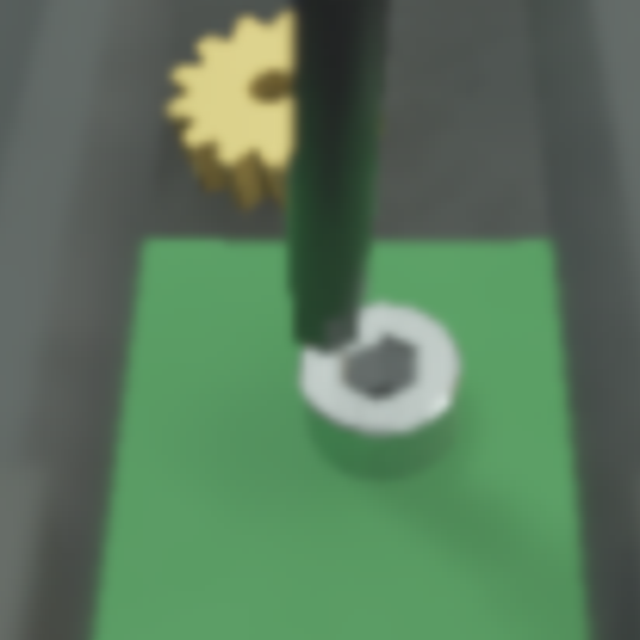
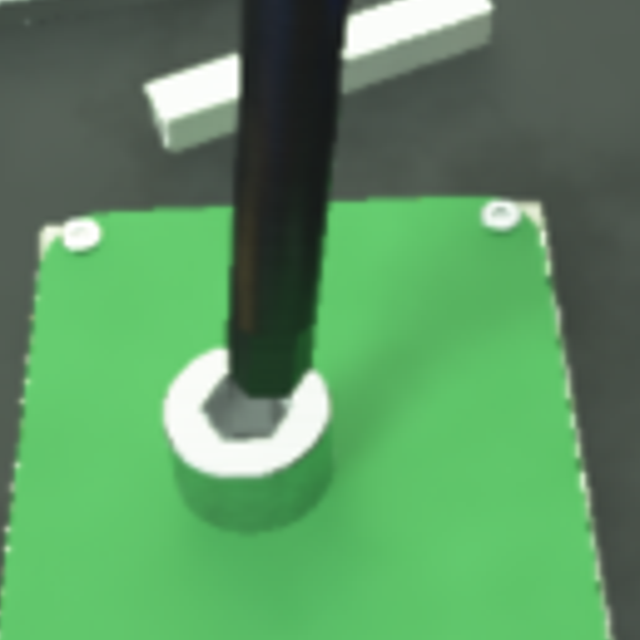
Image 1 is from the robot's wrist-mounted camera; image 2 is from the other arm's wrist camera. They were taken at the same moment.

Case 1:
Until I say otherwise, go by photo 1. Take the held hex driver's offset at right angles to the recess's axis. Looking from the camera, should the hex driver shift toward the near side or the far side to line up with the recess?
Far side
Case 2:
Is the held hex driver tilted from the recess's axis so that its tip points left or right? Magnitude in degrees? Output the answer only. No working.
left, 4 degrees
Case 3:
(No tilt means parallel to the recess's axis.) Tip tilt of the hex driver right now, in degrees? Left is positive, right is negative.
+4°
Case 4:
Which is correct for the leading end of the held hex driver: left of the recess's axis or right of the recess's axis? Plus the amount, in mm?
left, 5.9 mm
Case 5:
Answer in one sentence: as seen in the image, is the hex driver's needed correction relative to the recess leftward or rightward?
Its needed correction is rightward.
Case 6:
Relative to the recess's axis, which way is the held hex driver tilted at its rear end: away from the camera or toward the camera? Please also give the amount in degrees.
toward, 7 degrees
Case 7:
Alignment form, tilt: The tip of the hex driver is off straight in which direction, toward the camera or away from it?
The tip is off straight by 7° away from the camera.
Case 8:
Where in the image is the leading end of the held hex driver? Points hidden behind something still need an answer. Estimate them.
(325,326)
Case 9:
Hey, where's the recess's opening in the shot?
(379,365)
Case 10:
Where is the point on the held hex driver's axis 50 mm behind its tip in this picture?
(336,78)
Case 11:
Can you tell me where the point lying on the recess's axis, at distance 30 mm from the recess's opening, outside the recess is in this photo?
(368,215)
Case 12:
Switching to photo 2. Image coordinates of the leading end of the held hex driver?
(267,373)
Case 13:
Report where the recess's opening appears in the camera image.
(246,407)
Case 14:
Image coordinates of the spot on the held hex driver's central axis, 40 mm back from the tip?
(291,62)
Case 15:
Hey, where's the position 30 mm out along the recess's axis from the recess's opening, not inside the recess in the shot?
(222,228)
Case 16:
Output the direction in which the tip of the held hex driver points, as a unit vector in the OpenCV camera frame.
[-0.10, 0.69, 0.72]
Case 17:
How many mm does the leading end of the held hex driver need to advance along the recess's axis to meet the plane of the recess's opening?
13.2 mm
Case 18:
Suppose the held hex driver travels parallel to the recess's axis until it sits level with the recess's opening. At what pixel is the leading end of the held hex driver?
(276,445)
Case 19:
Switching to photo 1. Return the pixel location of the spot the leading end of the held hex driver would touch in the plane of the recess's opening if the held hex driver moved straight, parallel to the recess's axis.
(332,387)
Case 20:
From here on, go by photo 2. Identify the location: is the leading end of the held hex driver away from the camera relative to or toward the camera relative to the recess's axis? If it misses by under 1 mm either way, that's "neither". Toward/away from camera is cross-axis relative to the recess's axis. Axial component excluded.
toward
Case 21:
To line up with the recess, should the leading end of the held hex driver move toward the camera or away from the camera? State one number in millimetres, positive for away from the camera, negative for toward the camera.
5.9
